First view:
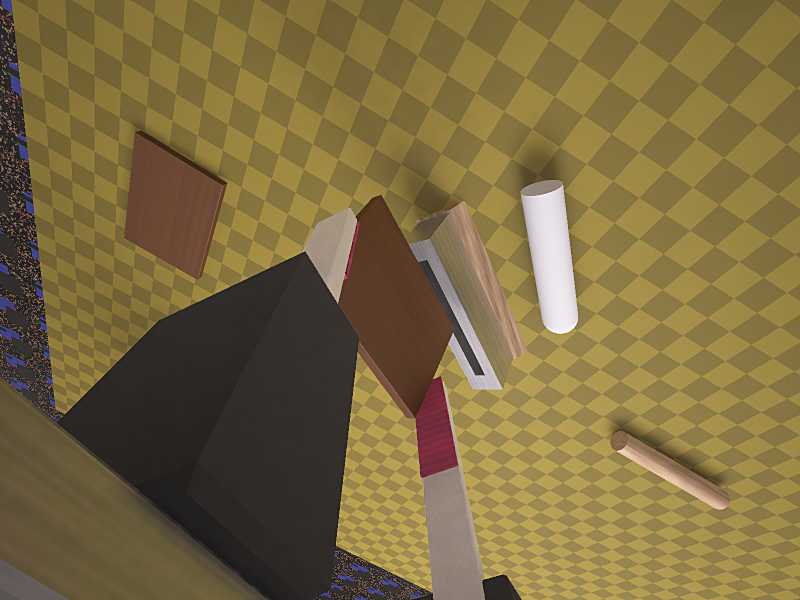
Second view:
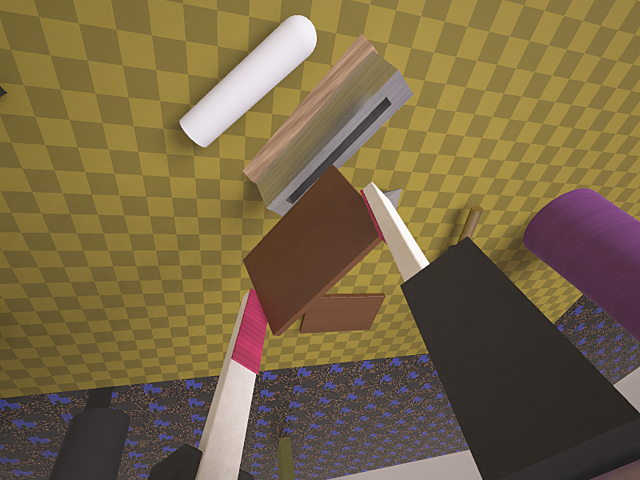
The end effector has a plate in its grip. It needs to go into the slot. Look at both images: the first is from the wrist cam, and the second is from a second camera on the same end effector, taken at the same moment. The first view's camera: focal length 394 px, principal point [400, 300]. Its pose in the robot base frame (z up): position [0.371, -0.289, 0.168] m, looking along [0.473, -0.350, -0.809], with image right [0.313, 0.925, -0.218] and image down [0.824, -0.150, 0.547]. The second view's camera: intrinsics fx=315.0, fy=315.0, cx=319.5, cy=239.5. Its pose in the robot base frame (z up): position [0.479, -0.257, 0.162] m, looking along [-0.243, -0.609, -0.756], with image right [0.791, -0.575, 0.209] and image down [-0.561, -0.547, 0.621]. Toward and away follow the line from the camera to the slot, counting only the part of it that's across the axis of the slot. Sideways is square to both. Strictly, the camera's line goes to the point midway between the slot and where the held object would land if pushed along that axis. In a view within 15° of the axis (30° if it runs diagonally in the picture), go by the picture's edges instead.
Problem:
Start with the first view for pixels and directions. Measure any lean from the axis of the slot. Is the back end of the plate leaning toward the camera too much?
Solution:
No

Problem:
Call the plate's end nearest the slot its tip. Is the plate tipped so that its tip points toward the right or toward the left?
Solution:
Its tip points toward the left.

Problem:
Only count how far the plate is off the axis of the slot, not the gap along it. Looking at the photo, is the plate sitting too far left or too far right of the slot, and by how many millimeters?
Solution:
Too far left, 24 mm

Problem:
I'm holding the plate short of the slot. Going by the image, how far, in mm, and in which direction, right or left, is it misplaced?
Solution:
24 mm, left

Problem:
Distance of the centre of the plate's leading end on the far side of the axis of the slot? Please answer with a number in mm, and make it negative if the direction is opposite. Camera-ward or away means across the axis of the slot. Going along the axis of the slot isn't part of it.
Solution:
-26

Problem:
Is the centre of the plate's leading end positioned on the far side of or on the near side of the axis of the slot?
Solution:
Near side

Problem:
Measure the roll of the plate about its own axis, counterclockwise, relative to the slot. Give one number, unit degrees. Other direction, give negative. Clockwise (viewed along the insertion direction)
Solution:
-2

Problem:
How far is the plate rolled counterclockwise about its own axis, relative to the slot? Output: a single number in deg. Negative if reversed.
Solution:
-2
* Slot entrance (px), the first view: [453, 322]
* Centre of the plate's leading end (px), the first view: [417, 269]
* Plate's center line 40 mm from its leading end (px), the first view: [372, 344]
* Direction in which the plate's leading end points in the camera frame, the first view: [0.40, -0.66, 0.64]
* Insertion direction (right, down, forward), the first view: [0.43, -0.60, 0.68]
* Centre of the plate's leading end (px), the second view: [287, 215]
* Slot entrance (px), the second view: [335, 155]
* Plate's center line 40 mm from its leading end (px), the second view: [323, 276]
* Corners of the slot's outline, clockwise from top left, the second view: [386, 96], [391, 103], [292, 204], [285, 200]
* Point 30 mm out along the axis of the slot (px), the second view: [364, 194]
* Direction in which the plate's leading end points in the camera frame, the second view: [-0.43, -0.66, 0.61]
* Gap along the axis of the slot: 10 mm
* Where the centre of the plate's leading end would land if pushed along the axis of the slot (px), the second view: [281, 202]
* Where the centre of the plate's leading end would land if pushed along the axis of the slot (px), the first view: [427, 255]

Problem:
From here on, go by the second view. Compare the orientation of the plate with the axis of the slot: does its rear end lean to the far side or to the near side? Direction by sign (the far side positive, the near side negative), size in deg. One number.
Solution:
-1

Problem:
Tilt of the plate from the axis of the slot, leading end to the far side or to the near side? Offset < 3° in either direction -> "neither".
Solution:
neither

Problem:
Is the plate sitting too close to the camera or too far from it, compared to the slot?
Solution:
Too far

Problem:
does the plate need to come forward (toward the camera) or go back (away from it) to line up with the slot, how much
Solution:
forward, 8 mm
